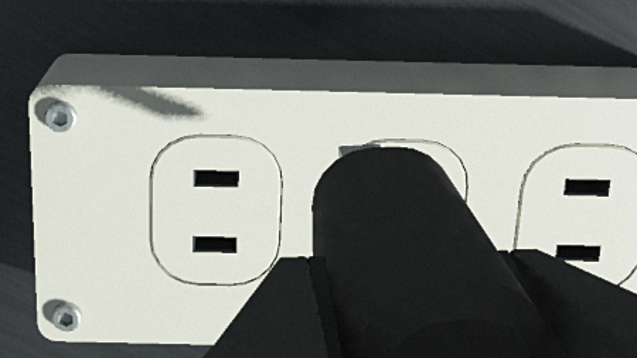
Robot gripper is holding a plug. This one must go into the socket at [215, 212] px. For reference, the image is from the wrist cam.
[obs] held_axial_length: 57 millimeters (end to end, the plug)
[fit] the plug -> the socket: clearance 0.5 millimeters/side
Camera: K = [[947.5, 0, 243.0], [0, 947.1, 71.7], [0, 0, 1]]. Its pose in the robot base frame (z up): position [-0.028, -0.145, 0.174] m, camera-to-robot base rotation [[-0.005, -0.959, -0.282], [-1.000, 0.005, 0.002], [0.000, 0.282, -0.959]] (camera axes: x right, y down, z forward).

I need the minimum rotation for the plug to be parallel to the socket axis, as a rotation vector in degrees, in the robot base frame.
[-3, 0, 0]
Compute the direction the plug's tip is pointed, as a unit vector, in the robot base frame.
[0.00, 0.05, -1.00]
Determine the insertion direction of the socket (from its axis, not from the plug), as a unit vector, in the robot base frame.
[0.00, 0.00, -1.00]
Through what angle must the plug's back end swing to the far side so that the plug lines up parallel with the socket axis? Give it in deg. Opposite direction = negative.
0
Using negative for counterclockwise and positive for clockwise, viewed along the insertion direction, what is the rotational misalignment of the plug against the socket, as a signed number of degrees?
-4°
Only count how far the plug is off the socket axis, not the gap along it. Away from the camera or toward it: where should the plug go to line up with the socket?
Away from it
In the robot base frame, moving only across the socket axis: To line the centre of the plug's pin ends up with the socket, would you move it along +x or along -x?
-x
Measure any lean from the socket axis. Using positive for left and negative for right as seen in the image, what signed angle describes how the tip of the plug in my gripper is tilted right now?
3°
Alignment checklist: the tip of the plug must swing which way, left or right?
right
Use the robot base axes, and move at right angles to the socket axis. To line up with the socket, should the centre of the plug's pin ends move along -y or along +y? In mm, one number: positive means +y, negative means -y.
23
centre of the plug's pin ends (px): (358, 187)
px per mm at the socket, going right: 5.7
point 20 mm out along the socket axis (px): (211, 266)
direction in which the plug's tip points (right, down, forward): [-0.05, -0.28, 0.96]
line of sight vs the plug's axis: 25°
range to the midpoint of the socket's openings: 16.9 cm
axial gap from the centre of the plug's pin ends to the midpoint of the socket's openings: 19 mm
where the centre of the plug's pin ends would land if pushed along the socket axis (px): (345, 142)
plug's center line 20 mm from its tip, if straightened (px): (376, 247)
